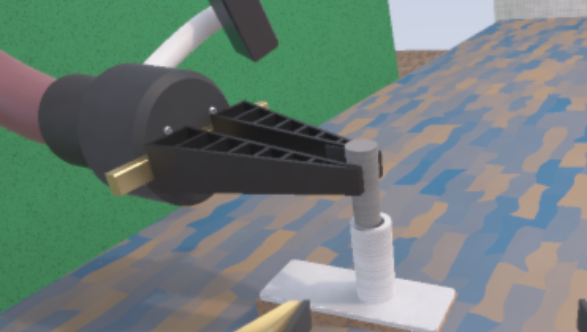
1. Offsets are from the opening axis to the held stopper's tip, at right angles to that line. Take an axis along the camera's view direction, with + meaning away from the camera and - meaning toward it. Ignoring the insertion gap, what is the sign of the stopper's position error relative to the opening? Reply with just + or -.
-
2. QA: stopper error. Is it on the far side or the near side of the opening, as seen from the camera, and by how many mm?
Near side, 3.2 mm
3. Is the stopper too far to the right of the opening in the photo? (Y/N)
N
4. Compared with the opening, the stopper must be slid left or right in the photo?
Right
